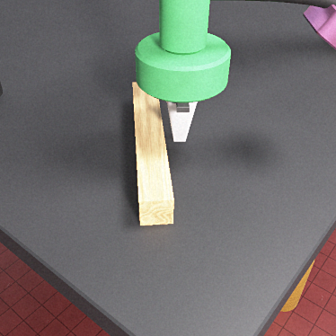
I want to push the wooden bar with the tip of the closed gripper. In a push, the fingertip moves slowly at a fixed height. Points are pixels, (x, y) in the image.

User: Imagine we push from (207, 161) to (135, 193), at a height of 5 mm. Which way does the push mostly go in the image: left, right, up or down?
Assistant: left

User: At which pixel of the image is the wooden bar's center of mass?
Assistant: (149, 141)

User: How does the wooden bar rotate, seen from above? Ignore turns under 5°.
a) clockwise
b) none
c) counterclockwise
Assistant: a
